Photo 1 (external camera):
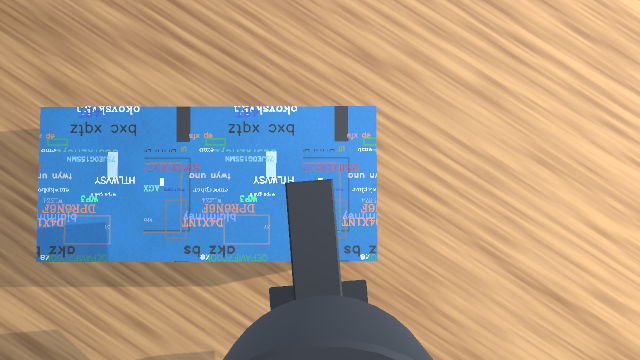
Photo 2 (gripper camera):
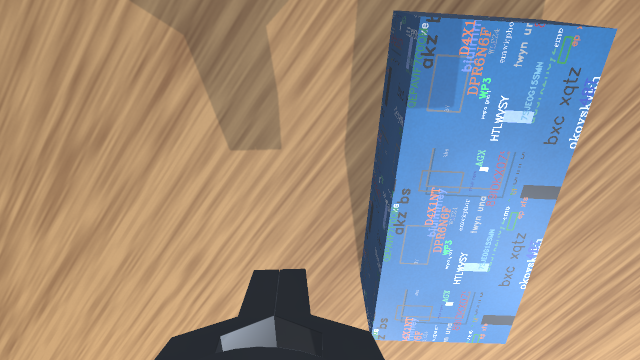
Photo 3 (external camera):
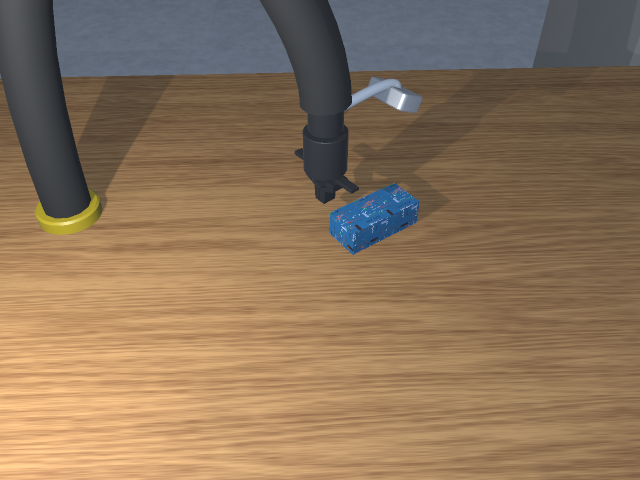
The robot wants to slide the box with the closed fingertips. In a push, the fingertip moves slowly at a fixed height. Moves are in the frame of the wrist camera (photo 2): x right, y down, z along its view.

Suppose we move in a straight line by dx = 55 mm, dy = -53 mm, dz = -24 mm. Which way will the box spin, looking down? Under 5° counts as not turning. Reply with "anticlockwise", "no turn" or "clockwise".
clockwise

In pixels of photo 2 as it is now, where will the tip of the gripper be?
(446, 145)
